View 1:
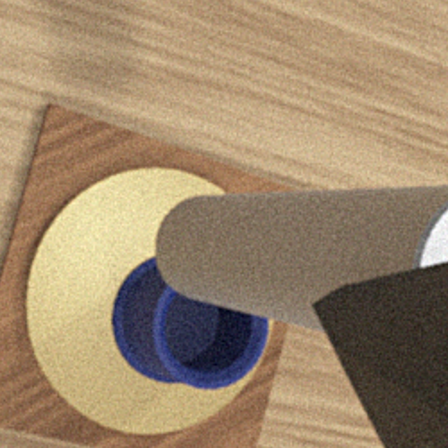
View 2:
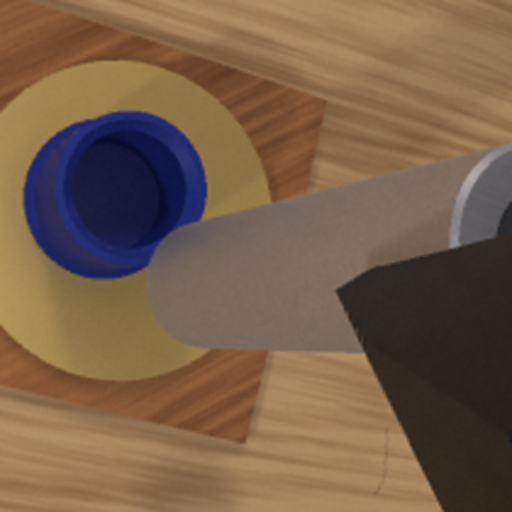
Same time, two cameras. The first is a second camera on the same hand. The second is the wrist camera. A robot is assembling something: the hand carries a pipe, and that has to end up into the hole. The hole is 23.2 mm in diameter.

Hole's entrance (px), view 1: (212, 326)
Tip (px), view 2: (206, 284)
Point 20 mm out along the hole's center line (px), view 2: (162, 176)
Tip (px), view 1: (204, 247)
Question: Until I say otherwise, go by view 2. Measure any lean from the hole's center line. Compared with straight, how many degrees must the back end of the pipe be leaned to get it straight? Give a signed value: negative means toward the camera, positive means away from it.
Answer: -3°
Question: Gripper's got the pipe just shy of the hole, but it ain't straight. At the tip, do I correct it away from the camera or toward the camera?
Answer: Away
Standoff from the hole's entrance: 15.6 mm
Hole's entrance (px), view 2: (132, 188)
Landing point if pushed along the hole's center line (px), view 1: (177, 246)
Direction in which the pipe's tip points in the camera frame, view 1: [-0.32, -0.06, 0.95]
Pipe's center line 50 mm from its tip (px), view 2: (335, 270)
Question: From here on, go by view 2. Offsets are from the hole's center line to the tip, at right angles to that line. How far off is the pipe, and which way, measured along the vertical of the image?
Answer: 20.5 mm toward the bottom
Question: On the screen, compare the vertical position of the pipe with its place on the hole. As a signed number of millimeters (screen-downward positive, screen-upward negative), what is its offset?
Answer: +20.5 mm
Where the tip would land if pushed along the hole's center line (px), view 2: (180, 285)
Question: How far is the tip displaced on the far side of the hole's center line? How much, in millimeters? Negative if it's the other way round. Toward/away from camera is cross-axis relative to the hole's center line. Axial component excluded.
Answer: +5.6
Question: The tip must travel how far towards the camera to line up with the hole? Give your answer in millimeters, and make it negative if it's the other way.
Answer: +5.6
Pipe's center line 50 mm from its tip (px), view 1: (312, 258)
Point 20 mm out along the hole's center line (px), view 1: (250, 335)
